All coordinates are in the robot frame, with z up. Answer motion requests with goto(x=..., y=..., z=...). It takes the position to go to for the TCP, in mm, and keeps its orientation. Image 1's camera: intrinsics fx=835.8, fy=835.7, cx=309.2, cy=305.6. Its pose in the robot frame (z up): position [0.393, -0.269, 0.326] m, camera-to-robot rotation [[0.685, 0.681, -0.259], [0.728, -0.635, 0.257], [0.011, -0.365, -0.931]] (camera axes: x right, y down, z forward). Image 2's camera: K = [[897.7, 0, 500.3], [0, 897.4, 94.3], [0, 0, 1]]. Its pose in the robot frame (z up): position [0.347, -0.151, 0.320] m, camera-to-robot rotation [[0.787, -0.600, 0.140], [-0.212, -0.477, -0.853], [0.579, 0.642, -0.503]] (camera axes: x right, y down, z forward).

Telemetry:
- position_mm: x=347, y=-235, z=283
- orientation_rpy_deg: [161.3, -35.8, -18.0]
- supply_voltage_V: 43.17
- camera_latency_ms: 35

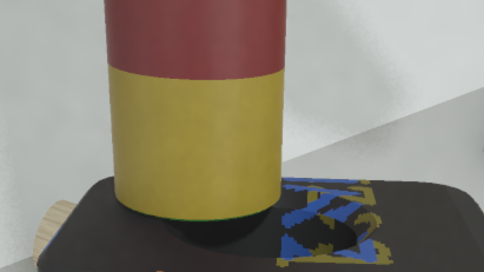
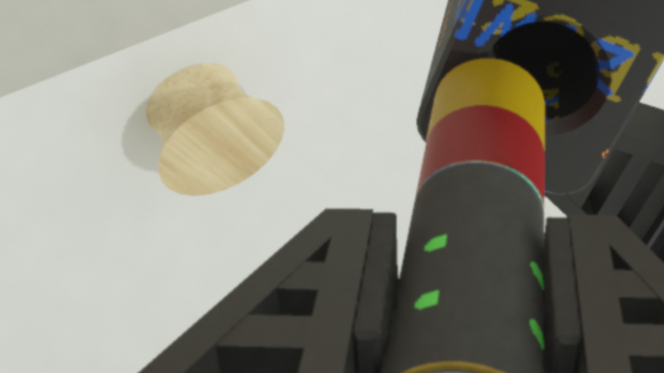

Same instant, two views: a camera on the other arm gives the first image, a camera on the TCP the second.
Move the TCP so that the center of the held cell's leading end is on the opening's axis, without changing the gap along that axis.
goto(x=354, y=-233, z=286)

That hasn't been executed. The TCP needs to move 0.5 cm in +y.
goto(x=347, y=-230, z=283)
